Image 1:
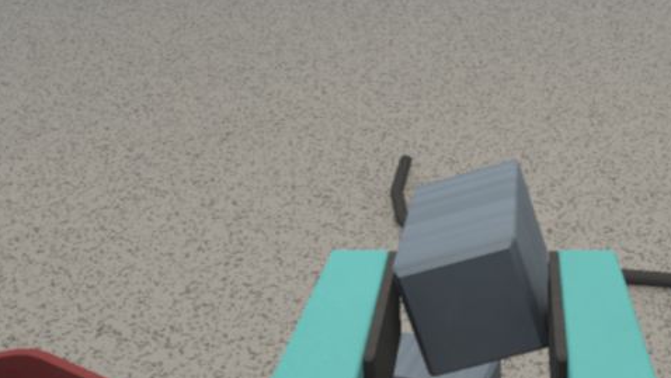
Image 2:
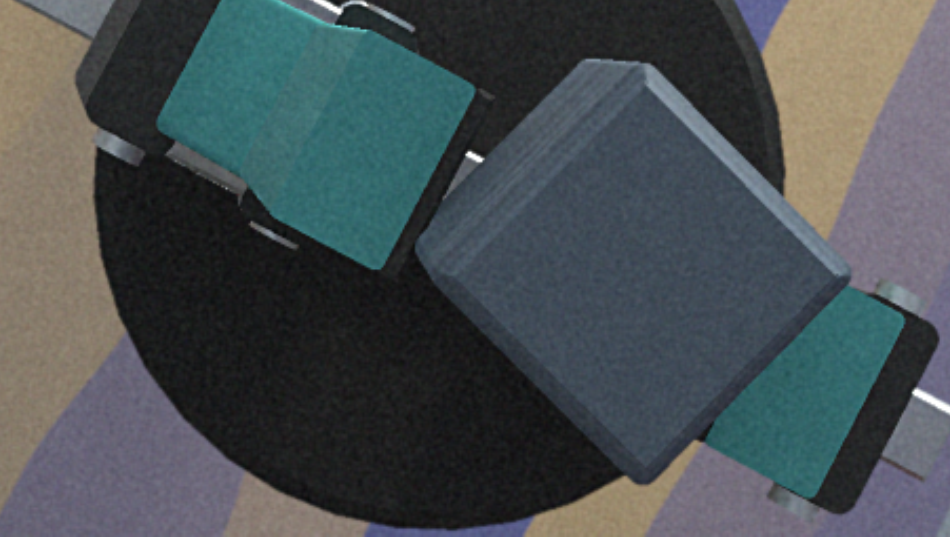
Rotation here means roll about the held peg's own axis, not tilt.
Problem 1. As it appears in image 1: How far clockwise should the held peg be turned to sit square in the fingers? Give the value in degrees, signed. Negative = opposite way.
17
